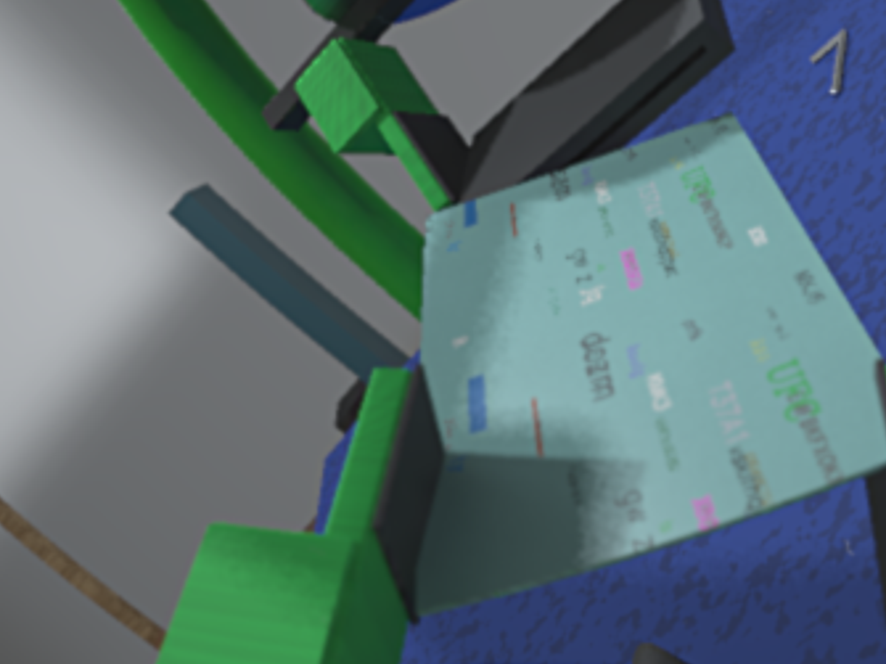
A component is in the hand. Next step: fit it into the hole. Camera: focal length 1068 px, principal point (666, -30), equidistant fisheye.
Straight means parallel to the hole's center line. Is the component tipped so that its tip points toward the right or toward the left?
Its tip points toward the left.

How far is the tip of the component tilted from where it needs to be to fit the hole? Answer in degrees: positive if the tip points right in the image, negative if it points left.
-6°

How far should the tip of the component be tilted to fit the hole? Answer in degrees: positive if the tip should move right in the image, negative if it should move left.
+6°

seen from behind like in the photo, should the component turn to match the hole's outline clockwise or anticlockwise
anticlockwise

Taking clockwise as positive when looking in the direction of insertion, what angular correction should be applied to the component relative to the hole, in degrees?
-27°

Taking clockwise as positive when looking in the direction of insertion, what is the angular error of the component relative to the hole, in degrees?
27°

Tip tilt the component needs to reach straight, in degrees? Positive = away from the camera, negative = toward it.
-5°

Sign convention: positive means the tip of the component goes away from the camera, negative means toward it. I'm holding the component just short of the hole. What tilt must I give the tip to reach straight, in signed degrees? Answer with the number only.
-5

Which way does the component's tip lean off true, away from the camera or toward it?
Away

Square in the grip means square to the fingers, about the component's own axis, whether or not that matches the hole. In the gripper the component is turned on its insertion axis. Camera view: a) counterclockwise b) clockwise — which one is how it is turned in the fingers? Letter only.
a

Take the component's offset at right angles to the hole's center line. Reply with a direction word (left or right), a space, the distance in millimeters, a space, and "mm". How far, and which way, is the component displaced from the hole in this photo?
left 1 mm

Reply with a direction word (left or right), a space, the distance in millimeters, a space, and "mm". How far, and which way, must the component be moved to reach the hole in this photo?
right 1 mm

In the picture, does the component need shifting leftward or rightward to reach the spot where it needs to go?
It needs shifting rightward.
